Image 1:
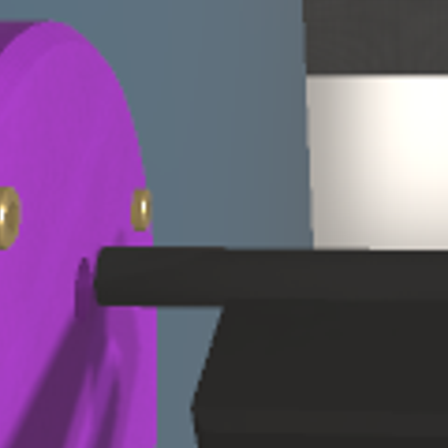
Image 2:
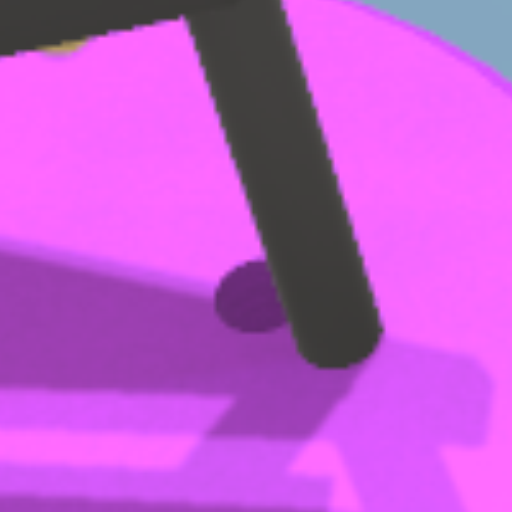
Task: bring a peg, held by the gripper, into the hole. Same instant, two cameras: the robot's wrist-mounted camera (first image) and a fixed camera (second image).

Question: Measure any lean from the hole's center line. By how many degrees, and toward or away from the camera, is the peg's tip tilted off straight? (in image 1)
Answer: 2 degrees, away from the camera.

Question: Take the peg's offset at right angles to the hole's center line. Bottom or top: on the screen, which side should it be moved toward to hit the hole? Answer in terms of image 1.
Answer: bottom

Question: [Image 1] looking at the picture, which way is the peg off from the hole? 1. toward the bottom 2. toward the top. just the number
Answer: 2

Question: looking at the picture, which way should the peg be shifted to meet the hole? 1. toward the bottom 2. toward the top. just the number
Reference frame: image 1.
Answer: 1

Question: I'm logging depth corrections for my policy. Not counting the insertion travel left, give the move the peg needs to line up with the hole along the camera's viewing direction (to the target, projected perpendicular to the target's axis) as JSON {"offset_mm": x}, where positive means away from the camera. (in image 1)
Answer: {"offset_mm": -6.8}

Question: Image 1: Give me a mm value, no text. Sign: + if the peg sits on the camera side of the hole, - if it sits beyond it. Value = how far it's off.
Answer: -6.8

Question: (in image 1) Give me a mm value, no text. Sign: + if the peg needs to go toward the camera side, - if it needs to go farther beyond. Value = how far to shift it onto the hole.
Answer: 6.8
